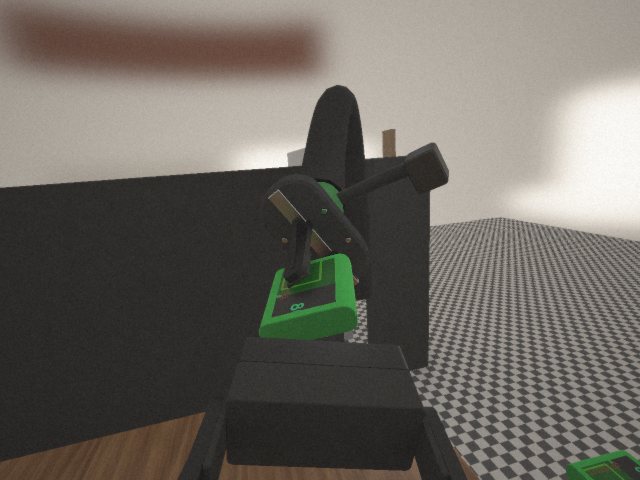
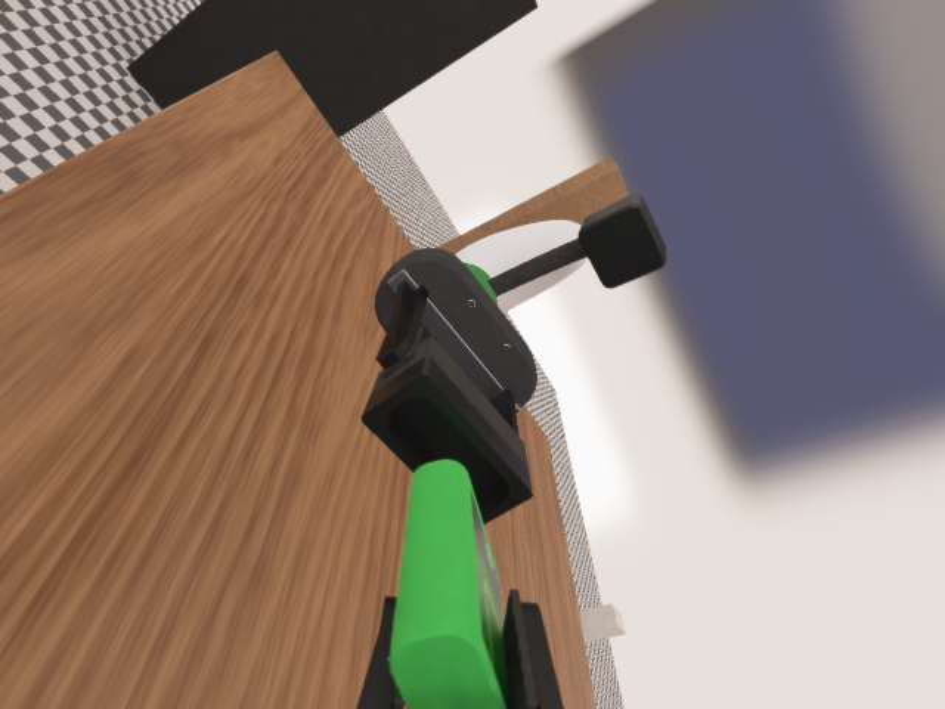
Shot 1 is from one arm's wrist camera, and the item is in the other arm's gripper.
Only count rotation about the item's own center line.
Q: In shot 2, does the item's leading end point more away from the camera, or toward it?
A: away
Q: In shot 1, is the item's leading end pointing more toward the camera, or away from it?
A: toward
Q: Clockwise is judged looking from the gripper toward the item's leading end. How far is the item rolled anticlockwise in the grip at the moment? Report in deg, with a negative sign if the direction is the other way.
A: 21
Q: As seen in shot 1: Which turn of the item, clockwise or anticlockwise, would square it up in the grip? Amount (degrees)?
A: 21° anticlockwise
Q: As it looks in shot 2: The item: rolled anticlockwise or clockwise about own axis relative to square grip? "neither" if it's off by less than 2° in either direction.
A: anticlockwise
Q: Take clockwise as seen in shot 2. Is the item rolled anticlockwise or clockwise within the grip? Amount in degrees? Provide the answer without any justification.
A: 21° anticlockwise
